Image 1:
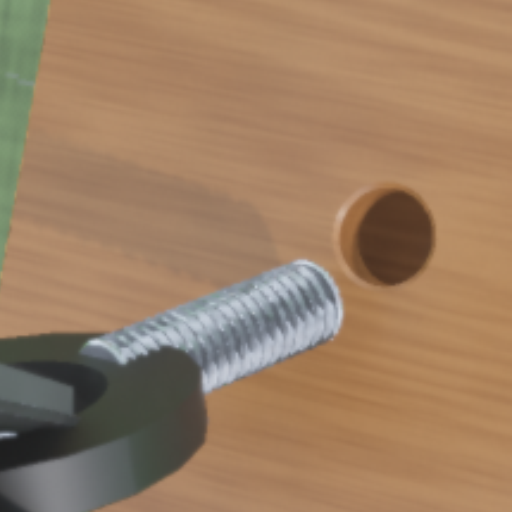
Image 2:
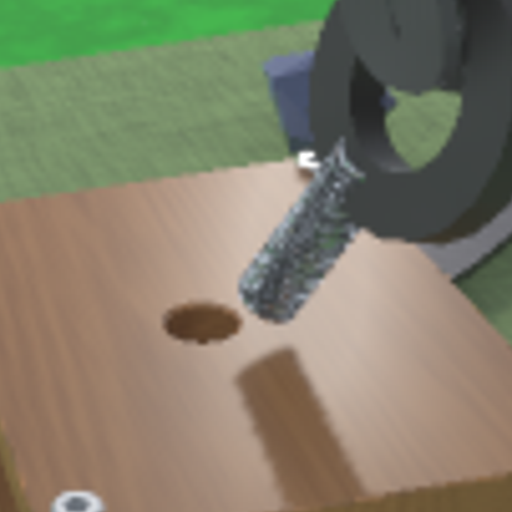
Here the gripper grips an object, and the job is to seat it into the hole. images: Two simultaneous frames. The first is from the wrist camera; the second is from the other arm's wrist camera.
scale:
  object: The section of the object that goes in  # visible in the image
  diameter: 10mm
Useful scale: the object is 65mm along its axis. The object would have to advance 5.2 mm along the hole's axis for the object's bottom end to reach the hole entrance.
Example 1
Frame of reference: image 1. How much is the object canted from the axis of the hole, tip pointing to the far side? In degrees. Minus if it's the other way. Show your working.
Tip at [314, 300]
30 mm back along its center line: [111, 383]
If it were straight, that would be at [209, 297]
The difference has a component of 110.8 px to the far side
At about 9.01 px/mm, that's 110.8 / 9.01 = 12.3 mm
Its back end leans asin(12.3 / 30) = 24° that way, so its tip points to the near side
So: -24
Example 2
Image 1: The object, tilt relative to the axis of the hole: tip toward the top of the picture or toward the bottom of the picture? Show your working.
Tip at [314, 300]
30 mm back along its center line: [111, 383]
If it were straight, that would be at [209, 297]
The difference has a component of 95.7 px toward the bottom of the picture
At about 9.92 px/mm, that's 95.7 / 9.92 = 9.6 mm
Its back end leans asin(9.6 / 30) = 19° that way, so its tip points toward the top of the picture
So: up
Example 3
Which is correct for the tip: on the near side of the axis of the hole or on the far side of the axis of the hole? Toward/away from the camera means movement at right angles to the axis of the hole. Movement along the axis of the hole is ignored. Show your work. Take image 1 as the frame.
Image 1: tip at [314, 300], hole at [383, 237]
Image 2: tip at [265, 299], hole at [201, 322]
Let g be the gap along the axis, d the offset away from image 1's camera, and s the offset downward in image 1
s ≈ 7.7 mm
In image 1 it looks 6.9 mm out along the axis: 0.31 g + 0.95 d - 0.05 s = 6.9
In image 2 it looks 3.3 mm out along the axis: 0.86 g - 0.46 d + 0.21 s = 3.3
Solving: g = 5.2 mm, d = 6.0 mm
So: far side
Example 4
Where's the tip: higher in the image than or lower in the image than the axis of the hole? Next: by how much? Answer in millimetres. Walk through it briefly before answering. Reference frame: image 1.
Tip at [314, 300], hole at [383, 237]
Gap along the axis ≈ 5.2 mm
Pushed straight in, it lands at [329, 301]
Its miss has a component of 68.0 px toward the bottom of the picture
Scale that way ≈ 8.83 px/mm
Offset = 68.0 / 8.83 = 7.7 mm
So: 7.7 mm lower
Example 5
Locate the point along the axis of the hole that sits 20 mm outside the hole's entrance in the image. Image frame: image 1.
[324, 229]
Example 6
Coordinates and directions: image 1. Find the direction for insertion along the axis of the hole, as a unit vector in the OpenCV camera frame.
[0.36, -0.11, 0.93]
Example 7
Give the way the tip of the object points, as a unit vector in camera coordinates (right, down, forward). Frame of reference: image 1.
[0.71, -0.36, 0.60]
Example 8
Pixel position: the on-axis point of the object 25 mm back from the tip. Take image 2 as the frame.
[349, 187]
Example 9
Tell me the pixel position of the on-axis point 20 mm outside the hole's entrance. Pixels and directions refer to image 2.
[197, 205]
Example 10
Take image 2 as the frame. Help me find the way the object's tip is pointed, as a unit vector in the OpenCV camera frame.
[-0.34, 0.72, 0.60]
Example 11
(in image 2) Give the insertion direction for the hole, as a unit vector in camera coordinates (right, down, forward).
[0.09, 0.93, 0.36]
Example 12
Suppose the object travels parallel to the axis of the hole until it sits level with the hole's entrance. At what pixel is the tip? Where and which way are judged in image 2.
[265, 329]
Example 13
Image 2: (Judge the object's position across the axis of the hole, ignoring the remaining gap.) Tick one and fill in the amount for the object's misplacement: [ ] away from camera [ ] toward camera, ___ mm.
Toward camera, 2.0 mm
